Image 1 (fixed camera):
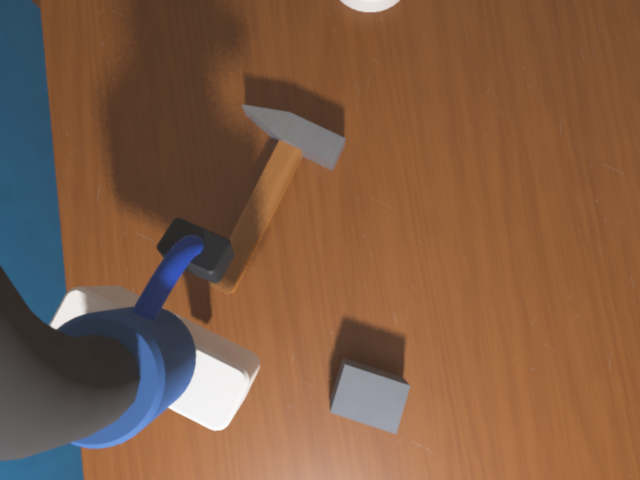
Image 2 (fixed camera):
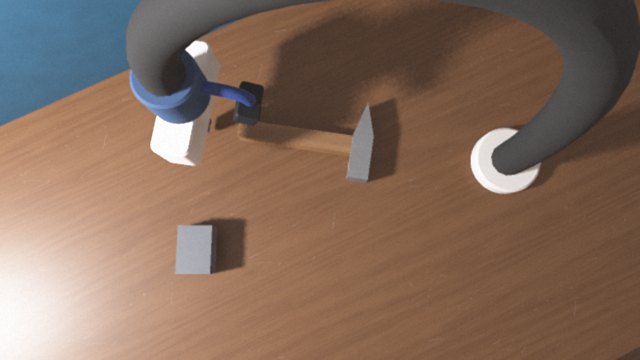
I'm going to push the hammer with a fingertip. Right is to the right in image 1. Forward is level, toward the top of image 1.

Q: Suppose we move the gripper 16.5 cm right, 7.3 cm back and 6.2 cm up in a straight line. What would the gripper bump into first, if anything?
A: Nothing
